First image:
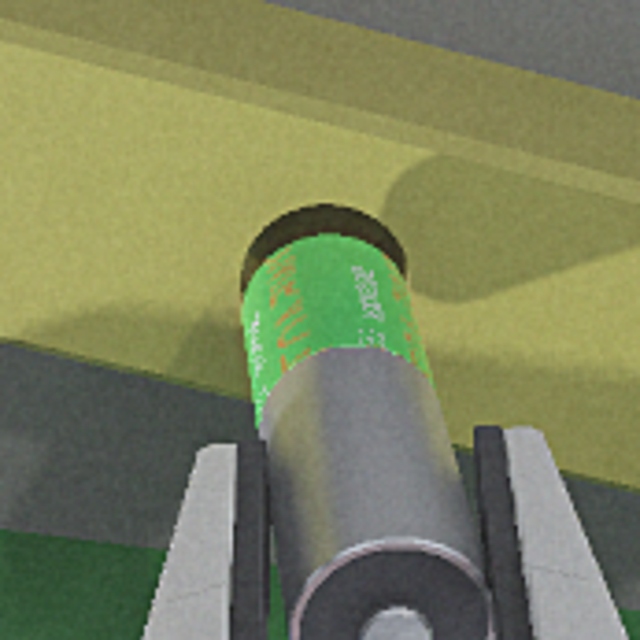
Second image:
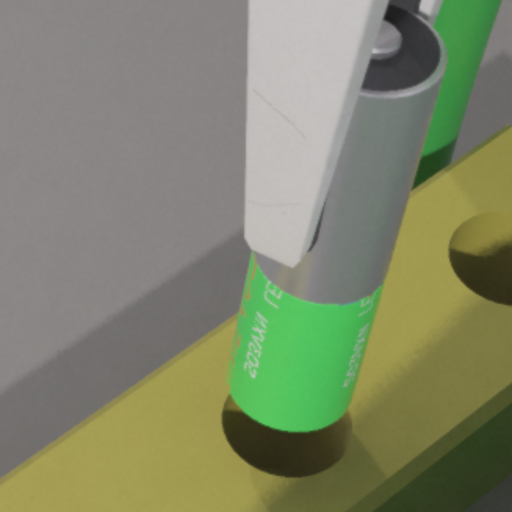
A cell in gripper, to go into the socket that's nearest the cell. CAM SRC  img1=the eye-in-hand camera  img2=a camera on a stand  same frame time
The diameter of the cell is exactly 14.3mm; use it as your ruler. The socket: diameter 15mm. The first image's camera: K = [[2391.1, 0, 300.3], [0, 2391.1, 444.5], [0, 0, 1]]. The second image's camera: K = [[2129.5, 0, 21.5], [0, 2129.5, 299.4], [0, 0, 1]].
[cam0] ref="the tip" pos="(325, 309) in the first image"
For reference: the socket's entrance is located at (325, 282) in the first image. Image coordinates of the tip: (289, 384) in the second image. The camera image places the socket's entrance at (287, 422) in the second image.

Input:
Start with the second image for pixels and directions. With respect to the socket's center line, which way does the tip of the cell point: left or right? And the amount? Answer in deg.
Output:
Left, 1 degree

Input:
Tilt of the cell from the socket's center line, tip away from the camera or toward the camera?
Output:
Toward

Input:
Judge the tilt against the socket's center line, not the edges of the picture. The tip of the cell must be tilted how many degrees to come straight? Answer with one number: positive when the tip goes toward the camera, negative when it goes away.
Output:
-5°

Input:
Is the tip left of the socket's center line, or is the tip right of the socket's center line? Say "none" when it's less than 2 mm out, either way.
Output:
none

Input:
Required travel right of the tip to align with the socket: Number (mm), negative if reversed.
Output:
+0.7

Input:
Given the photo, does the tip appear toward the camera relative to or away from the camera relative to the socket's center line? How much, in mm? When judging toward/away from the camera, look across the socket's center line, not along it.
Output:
Away, 0.2 mm
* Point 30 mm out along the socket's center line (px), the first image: (328, 450)
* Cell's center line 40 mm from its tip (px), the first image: (377, 554)
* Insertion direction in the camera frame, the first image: [0.00, -0.49, 0.87]
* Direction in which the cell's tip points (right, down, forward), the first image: [-0.08, -0.48, 0.87]
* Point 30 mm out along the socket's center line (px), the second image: (323, 256)
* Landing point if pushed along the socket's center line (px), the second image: (281, 419)
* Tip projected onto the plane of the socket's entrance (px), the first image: (325, 274)

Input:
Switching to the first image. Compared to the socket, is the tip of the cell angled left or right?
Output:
Left.
